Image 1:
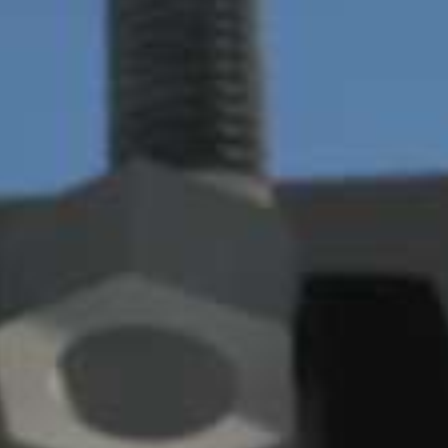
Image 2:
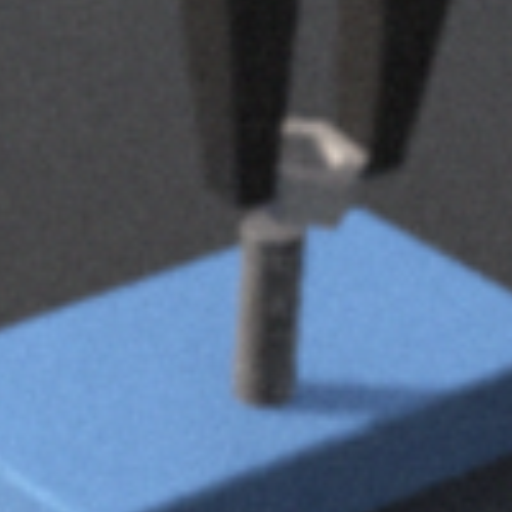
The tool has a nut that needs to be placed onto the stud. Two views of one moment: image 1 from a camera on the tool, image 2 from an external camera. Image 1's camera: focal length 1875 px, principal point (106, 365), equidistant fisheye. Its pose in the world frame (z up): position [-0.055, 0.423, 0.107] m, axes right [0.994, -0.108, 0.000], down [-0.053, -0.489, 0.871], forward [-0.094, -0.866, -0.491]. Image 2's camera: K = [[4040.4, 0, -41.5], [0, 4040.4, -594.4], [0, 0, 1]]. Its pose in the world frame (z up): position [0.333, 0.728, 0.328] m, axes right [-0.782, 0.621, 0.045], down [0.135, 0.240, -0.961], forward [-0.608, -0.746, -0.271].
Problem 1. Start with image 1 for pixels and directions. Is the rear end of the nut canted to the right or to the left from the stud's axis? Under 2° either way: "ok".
left

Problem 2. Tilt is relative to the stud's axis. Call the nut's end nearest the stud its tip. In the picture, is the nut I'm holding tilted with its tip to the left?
No

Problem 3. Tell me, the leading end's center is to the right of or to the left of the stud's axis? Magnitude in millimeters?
left, 2.3 mm

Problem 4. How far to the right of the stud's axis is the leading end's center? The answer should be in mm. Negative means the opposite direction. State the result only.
-2.3

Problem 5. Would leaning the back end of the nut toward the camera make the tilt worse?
Yes

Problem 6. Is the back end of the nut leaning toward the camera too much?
Yes

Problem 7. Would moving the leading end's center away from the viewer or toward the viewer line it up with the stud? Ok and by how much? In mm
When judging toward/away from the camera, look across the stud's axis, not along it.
away, 1.7 mm

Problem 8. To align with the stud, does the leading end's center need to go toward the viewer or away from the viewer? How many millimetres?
away, 1.7 mm
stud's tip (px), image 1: (189, 215)
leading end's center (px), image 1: (152, 268)
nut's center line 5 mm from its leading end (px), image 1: (147, 336)
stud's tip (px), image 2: (275, 225)
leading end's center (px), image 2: (295, 198)
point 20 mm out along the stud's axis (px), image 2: (284, 104)
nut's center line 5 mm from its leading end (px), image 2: (303, 170)
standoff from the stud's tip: 4.7 mm
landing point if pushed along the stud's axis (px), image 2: (293, 226)
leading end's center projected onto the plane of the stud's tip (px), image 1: (151, 200)
